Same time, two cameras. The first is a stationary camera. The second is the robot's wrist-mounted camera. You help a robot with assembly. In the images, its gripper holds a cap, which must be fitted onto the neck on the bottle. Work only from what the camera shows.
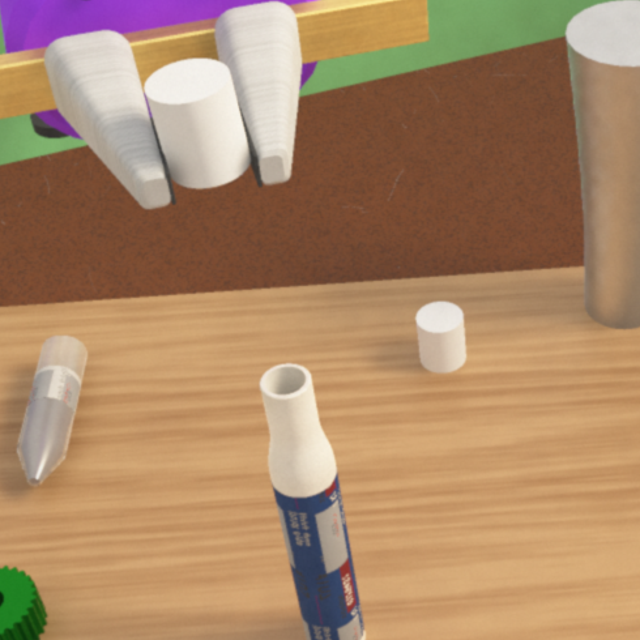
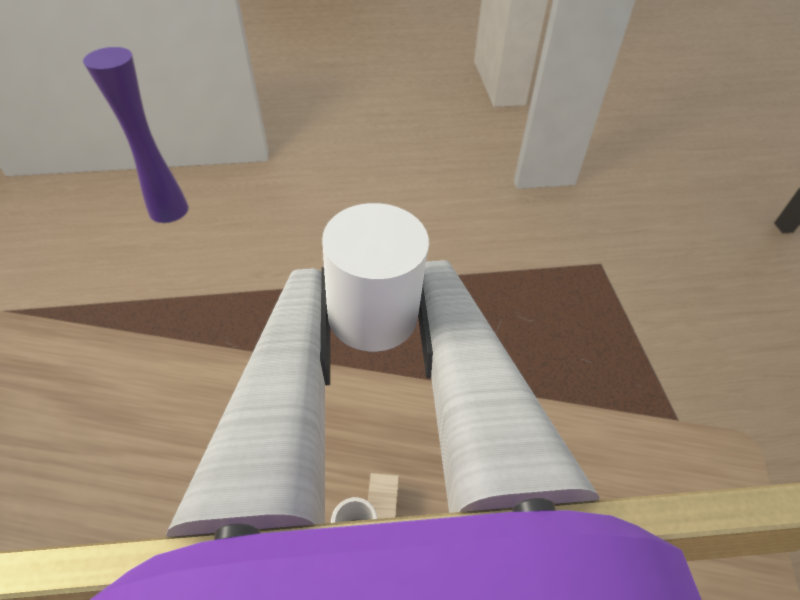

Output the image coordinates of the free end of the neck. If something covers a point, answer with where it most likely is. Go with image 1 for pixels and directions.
(285, 380)
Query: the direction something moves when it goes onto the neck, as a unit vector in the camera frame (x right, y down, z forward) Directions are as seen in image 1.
[0.03, 0.73, 0.69]
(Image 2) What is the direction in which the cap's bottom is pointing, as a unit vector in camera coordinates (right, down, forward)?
[-0.06, 0.63, 0.78]
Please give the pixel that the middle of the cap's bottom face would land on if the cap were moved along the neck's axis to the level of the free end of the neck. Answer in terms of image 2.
(378, 473)
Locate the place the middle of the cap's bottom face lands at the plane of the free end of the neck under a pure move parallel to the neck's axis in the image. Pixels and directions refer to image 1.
(266, 421)
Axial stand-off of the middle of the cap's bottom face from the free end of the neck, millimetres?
80.8 mm
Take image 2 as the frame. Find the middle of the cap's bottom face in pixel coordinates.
(372, 314)
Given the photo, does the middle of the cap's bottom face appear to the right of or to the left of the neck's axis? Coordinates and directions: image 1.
Left
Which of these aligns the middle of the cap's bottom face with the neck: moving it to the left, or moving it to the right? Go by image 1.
Right
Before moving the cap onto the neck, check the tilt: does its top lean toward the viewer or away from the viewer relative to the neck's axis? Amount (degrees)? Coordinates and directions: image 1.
1.4° away
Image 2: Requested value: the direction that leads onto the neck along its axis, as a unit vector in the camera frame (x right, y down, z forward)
[-0.02, 0.65, 0.76]
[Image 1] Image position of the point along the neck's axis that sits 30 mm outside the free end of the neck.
(268, 295)
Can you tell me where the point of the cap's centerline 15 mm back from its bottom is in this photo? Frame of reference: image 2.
(374, 264)
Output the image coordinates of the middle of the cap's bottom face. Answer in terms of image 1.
(210, 165)
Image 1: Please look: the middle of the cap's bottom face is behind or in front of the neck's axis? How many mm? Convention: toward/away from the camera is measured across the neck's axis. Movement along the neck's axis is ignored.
14.2 mm in front
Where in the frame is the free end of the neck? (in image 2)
(354, 520)
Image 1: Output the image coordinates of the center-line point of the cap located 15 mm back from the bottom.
(194, 107)
